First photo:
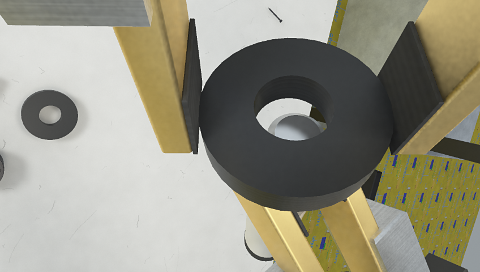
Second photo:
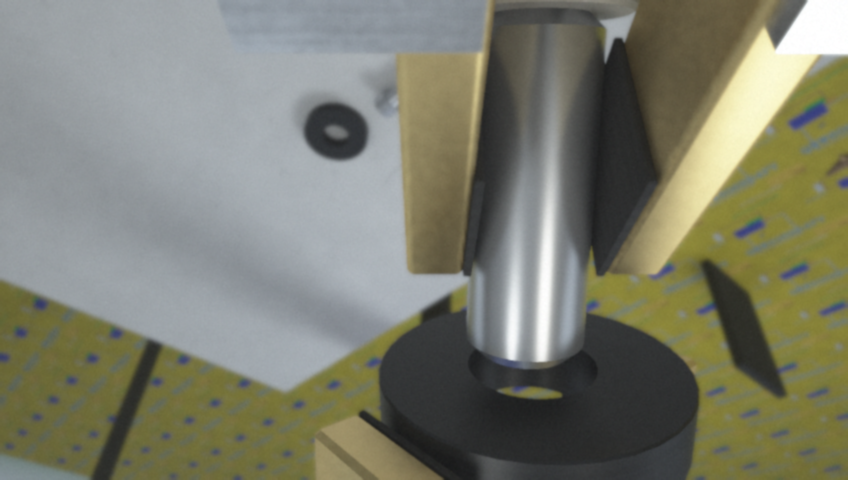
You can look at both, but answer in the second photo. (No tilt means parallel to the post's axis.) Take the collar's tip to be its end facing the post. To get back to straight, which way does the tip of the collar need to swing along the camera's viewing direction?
Away from the camera
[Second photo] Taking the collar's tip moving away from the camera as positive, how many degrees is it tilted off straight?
-3°
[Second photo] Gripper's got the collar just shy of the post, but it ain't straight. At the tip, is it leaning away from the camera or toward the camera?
Toward
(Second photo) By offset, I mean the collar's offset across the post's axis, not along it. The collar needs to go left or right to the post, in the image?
Left
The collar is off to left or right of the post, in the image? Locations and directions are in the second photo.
Right
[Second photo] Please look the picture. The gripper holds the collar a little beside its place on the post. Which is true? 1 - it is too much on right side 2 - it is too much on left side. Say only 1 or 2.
1
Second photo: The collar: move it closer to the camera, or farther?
Closer
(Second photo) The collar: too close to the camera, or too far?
Too far
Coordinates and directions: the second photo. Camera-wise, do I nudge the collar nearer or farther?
nearer
